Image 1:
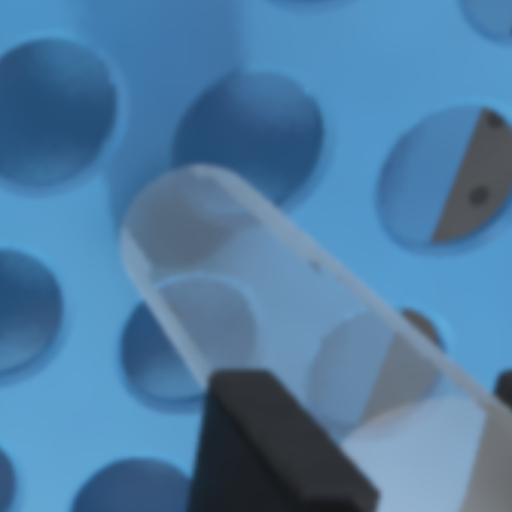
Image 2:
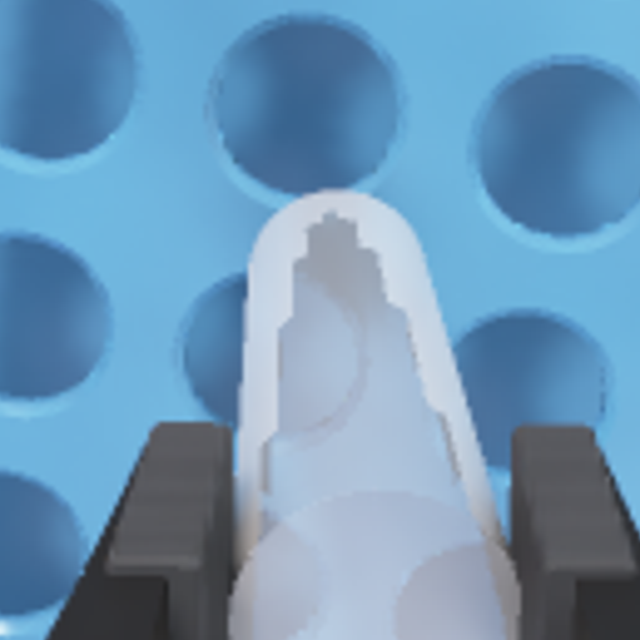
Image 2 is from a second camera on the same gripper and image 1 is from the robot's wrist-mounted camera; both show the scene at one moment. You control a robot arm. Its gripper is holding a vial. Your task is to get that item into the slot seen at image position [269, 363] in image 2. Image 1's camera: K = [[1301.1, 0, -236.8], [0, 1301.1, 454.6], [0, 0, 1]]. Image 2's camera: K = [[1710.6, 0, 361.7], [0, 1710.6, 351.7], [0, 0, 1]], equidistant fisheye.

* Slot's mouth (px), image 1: (253, 148)
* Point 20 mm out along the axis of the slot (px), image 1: (302, 182)
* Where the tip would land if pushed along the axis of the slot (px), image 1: (184, 228)
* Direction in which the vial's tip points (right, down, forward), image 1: [0.05, -0.43, 0.90]
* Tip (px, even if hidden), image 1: (189, 233)
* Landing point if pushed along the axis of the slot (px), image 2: (337, 268)
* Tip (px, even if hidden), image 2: (336, 274)

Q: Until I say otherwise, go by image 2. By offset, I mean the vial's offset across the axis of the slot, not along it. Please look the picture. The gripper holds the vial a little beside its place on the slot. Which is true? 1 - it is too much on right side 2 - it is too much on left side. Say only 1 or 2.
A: 1

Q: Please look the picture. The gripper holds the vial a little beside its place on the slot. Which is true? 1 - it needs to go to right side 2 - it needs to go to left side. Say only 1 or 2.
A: 2
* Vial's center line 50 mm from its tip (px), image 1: (290, 349)
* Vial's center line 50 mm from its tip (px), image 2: (353, 424)
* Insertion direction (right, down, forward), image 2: [0.01, -0.31, 0.95]

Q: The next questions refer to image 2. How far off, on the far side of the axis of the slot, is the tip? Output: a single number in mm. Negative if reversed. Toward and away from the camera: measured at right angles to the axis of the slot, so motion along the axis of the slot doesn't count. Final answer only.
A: -14

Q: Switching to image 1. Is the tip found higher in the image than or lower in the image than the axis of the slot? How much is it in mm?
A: Lower, 12 mm

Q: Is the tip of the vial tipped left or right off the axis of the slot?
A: Right
